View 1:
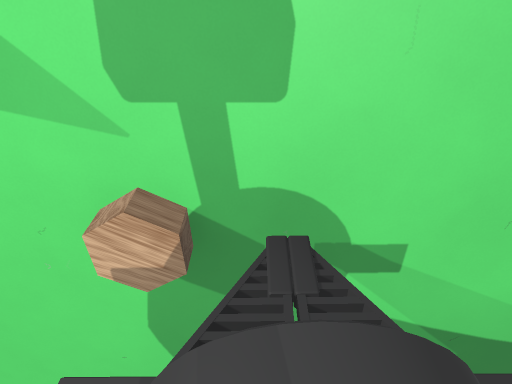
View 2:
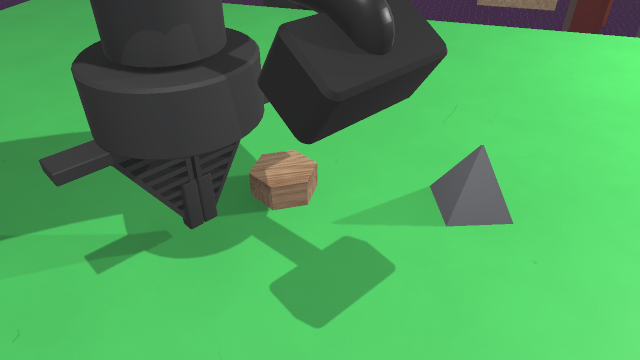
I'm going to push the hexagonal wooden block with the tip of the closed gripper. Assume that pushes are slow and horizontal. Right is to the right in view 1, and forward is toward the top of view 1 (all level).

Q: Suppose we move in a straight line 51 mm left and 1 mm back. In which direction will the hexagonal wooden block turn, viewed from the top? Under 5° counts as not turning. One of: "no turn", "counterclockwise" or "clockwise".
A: no turn
